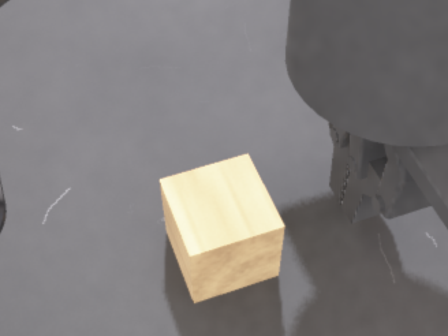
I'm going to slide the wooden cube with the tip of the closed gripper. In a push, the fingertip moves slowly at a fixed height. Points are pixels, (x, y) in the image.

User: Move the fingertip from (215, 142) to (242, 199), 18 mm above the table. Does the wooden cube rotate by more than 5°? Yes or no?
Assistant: Yes
